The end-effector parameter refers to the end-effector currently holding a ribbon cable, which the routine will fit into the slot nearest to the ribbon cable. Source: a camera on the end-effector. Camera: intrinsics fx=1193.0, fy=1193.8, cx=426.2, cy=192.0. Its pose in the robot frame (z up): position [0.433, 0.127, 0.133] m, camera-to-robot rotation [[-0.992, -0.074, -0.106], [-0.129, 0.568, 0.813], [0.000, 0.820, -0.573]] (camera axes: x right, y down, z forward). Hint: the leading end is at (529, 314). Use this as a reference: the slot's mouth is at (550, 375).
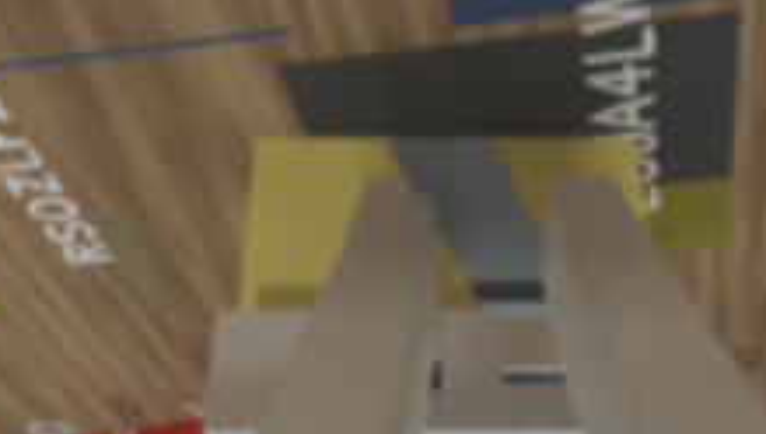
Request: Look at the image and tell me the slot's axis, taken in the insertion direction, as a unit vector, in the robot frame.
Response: [-0.13, 0.99, 0.00]
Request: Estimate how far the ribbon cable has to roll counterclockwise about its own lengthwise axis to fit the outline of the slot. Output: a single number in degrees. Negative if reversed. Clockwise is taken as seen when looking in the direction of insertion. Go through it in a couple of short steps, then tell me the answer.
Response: Across its leading end, its midline runs from (487, 313) to (573, 315)
Matched to the slot, that would run from (486, 320) to (573, 307)
So it's rolled about 11° clockwise
Answer: +11
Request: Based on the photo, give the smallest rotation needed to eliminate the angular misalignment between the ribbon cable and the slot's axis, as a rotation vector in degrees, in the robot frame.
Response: [1, 0, -18]
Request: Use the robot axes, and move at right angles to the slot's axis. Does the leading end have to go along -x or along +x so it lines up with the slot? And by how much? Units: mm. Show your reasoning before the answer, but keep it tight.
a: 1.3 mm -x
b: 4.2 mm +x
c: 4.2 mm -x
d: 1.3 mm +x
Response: Move right ≈ 4.5 mm, along [-0.97, -0.13, 0.20]
Move to the far side ≈ -0.6 mm, along [-0.20, -0.03, -0.98]
x: 4.5 × -0.97 + -0.6 × -0.2 = -4.2 mm
Answer: c
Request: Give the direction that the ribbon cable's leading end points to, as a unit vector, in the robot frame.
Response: [-0.43, 0.90, -0.02]
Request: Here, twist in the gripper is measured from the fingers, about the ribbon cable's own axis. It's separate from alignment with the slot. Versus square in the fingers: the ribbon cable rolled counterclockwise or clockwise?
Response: Clockwise
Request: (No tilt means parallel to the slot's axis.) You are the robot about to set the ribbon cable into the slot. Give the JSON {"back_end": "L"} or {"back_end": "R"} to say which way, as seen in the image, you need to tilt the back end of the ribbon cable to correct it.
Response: {"back_end": "R"}
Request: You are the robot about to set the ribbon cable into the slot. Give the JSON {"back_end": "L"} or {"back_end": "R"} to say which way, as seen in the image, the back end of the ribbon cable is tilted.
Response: {"back_end": "L"}
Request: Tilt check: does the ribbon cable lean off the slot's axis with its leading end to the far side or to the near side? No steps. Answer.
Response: Far side
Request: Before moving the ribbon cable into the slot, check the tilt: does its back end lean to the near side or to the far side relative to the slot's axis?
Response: Near side
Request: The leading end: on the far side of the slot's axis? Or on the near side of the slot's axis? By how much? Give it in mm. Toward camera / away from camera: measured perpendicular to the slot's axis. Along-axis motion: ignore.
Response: 0.6 mm to the far side
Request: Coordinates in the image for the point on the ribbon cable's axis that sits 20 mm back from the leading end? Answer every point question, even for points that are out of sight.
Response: (492, 244)
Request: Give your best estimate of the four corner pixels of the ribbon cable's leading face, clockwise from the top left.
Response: (487, 311), (573, 313), (572, 317), (486, 315)
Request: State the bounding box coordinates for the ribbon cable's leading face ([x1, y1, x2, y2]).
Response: [486, 311, 573, 317]
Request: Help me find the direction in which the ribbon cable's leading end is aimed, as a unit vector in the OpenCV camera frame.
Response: [0.31, 0.53, 0.79]
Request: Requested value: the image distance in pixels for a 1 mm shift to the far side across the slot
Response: 5.9
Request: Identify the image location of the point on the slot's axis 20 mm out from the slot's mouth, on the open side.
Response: (562, 311)
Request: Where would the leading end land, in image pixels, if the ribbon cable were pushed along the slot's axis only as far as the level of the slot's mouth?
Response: (521, 367)
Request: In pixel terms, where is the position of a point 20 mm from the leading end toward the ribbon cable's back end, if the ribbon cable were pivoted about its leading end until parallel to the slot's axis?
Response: (540, 237)
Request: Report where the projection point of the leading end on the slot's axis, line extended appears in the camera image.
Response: (560, 323)
